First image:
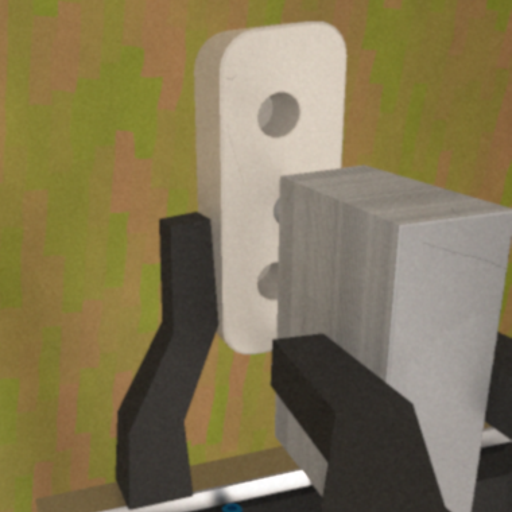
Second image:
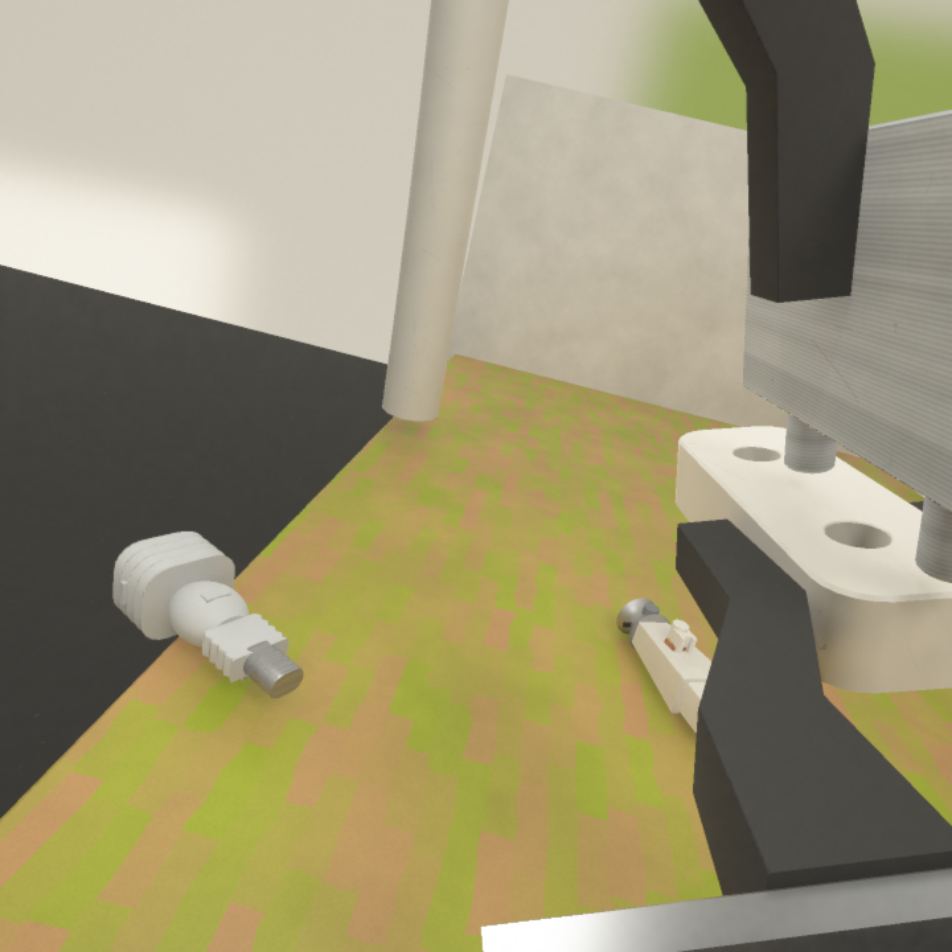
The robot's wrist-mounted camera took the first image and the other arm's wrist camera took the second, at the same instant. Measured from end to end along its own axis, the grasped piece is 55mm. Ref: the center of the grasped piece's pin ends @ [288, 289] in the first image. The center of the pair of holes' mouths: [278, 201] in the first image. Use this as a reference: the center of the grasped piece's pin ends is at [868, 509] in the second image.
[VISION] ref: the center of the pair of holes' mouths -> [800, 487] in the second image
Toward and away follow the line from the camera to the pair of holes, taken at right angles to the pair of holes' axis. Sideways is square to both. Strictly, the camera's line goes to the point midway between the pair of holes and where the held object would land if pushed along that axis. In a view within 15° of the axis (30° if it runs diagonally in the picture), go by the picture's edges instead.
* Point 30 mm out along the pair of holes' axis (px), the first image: [351, 234]
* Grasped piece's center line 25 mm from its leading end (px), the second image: [887, 352]
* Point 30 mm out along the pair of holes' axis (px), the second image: [820, 326]
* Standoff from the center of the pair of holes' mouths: 5 mm
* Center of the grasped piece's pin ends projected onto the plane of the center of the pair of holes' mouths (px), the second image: [864, 535]
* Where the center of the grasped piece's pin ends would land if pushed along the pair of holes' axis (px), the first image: [279, 283]
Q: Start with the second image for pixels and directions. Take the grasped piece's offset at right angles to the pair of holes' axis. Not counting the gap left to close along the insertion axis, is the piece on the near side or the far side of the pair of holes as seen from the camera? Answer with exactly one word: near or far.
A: near
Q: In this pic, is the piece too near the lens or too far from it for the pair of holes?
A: Too near
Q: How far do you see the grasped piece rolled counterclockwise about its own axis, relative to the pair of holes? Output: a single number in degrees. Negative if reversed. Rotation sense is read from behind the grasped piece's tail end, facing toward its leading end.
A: -0.2
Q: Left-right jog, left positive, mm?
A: 11 mm
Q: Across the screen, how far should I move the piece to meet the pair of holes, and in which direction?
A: 11 mm to the left
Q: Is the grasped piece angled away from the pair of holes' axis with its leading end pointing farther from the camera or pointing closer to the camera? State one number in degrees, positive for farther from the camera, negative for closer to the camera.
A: 1.3
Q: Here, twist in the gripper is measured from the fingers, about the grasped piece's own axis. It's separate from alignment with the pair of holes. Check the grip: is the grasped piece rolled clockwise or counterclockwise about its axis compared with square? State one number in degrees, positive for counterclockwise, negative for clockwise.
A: 1.4
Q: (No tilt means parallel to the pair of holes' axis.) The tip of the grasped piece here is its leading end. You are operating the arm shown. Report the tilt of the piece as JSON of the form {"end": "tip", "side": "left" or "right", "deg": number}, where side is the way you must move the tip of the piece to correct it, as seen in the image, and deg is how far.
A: {"end": "tip", "side": "left", "deg": 2.3}
